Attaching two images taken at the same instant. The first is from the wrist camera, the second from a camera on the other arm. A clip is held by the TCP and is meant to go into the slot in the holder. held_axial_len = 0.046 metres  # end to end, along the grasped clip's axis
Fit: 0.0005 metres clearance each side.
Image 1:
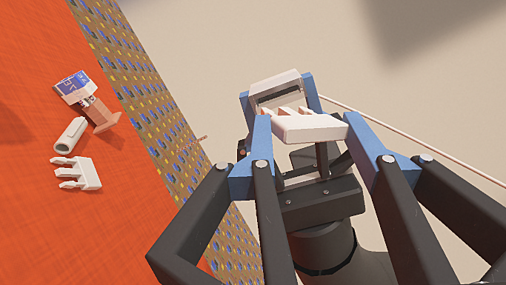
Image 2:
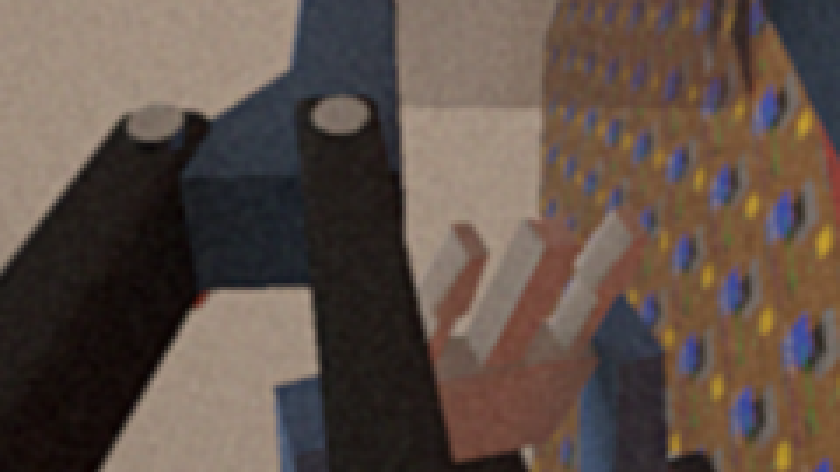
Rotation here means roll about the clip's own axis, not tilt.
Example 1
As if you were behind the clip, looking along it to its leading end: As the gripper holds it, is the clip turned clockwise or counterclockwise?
Clockwise

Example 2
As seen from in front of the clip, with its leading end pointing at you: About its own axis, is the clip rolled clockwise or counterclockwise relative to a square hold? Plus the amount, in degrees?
Counterclockwise, 5°

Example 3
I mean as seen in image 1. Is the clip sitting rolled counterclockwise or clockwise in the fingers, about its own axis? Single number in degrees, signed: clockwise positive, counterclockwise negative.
+5

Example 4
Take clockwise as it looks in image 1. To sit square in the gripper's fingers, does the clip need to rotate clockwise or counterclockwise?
Counterclockwise
